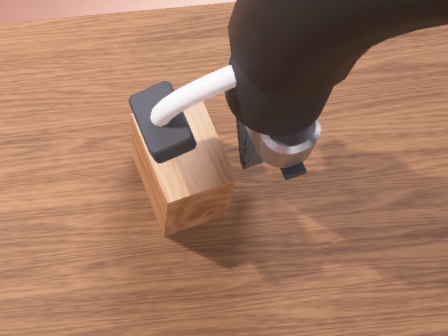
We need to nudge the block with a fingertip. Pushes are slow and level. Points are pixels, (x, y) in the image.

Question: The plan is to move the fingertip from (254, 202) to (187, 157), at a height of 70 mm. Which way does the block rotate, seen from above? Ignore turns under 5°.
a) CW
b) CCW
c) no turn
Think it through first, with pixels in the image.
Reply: In the image, it goes mostly left.
The center of mass is at (180, 166). Projected to the push's height, it's at (182, 153).
The push's line passes through the center of mass.
Pushing left, through the center of mass, slides it with almost no turn.
Answer: c
